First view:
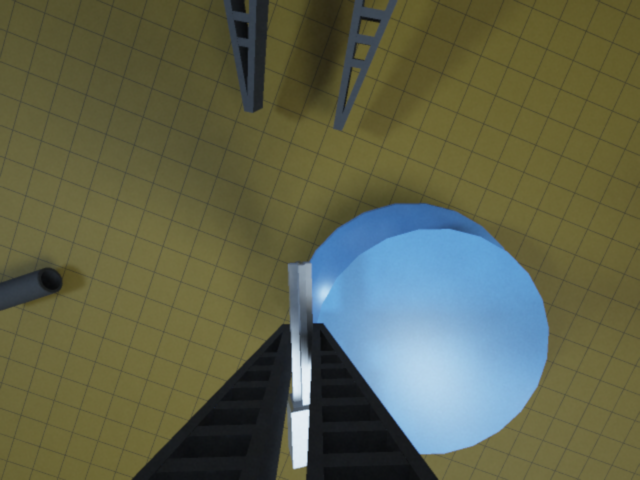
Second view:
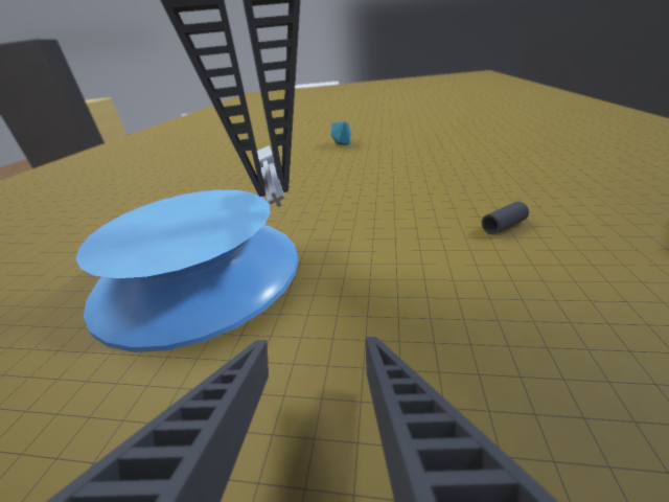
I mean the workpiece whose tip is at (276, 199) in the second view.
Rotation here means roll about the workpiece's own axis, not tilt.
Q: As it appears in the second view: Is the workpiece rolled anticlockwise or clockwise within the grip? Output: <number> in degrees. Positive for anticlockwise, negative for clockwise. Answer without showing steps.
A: +15
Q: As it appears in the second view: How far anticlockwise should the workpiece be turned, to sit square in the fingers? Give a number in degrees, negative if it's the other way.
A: -15
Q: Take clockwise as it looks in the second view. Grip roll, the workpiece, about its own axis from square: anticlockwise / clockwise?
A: anticlockwise
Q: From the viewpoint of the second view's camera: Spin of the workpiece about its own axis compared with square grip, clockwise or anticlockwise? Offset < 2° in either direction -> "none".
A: anticlockwise
